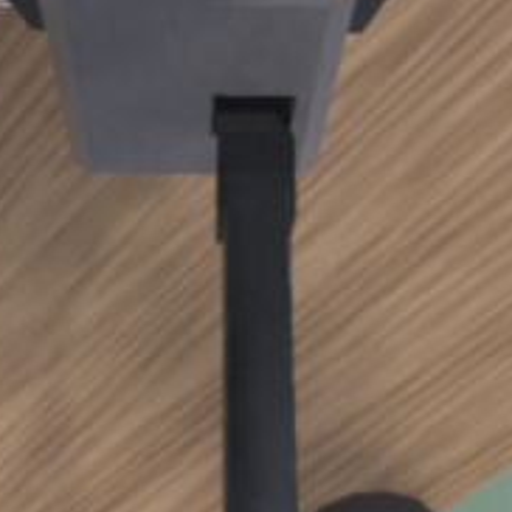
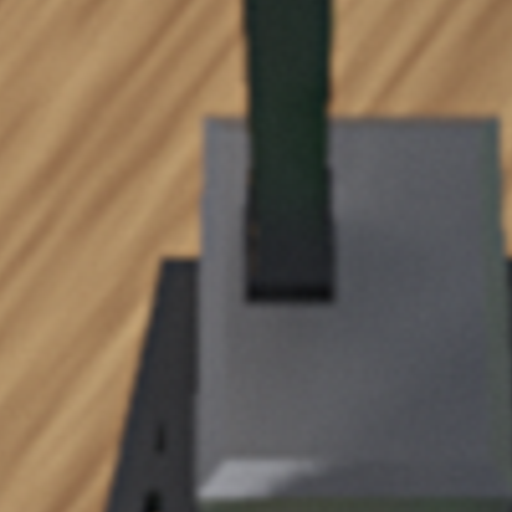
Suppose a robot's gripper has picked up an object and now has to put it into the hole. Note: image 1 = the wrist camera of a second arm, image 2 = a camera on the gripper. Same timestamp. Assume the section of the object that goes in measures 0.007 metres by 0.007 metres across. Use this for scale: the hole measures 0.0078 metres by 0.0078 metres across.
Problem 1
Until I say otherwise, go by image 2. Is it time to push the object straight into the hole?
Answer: Yes. It's lined up and straight, so guide it straight in.
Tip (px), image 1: (253,149)
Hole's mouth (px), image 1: (252,116)
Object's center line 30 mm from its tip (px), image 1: (257,469)
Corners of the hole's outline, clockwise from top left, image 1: (212,94), (296,95), (289,137), (210,136)
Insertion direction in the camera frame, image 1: [0.02, -0.91, 0.42]
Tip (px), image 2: (288,245)
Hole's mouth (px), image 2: (290,260)
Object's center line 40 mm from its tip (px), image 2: (288,20)
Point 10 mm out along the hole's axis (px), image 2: (289,216)
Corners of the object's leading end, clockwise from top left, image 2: (246,206), (330,206), (331,284), (246,285)
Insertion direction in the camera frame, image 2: [-0.01, 0.33, 0.94]
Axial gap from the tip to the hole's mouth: 3.5 mm
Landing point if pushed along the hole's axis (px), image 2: (288,260)
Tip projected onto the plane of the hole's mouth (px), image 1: (253,116)

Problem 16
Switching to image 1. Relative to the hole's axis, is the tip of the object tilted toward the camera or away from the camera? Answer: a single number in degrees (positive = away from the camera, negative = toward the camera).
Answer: 0
